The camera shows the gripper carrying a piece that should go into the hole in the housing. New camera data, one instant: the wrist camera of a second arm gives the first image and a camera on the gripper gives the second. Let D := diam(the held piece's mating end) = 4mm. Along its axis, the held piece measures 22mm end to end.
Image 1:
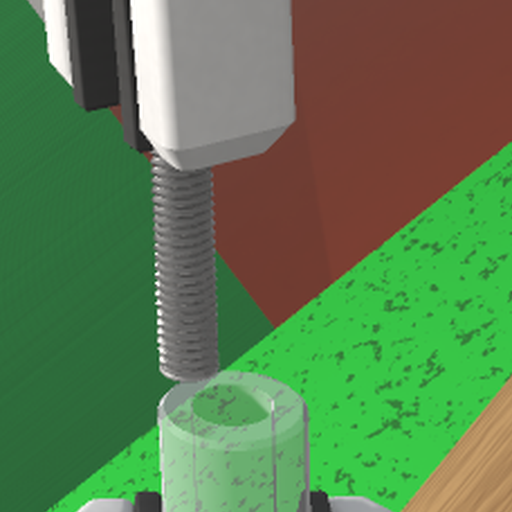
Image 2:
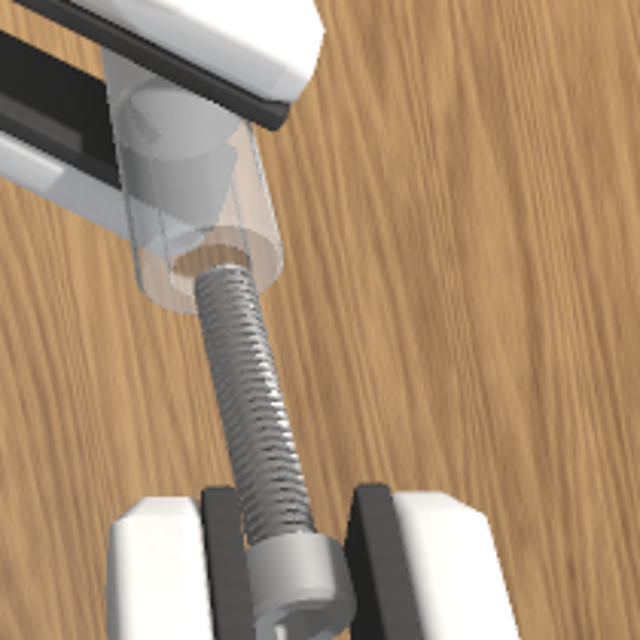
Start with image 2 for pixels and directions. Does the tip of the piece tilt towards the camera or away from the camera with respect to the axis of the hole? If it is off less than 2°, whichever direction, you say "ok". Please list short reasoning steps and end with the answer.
Tip at (222,281)
20 mm back along its center line: (293,586)
If it were straight, that would be at (285,584)
The difference has a component of 3.8 px away from the camera
At about 9.39 px/mm, that's 3.8 / 9.39 = 0.4 mm
Its tail end leans asin(0.4 / 20) = 1° that way, so its tip points towards the camera
=> ok
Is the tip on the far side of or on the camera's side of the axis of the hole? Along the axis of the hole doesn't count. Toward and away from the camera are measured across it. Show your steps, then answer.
Image 2: tip at (222,281), hole at (210,271)
Image 1: tip at (189,369), hole at (232,404)
Let g be the gap along the axis, d the offset away from image 2's camera, and s the offset to the right in image 2
s ≈ 0.6 mm
In image 2 it looks 0.8 mm out along the axis: 0.79 g + 0.61 d = 0.8
In image 1 it looks -2.7 mm across the axis (right is positive): 0.78 d - 0.63 s = -2.7
Solving: g = 3.3 mm, d = -3.0 mm
=> camera's side
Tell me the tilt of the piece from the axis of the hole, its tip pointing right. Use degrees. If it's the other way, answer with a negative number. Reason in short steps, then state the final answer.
Tip at (222,281)
20 mm back along its center line: (293,586)
If it were straight, that would be at (285,584)
The difference has a component of 7.5 px right
At about 18.61 px/mm, that's 7.5 / 18.61 = 0.4 mm
Its tail end leans asin(0.4 / 20) = 1° that way, so its tip points left
=> -1
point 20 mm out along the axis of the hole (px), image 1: (222,116)
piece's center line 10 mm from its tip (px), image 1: (183,223)
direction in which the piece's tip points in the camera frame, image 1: [0.06, 0.98, 0.19]
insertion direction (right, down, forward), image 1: [0.06, 0.97, 0.22]
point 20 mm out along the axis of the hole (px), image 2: (268,556)
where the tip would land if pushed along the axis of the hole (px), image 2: (214,241)
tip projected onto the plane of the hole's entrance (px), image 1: (191,414)
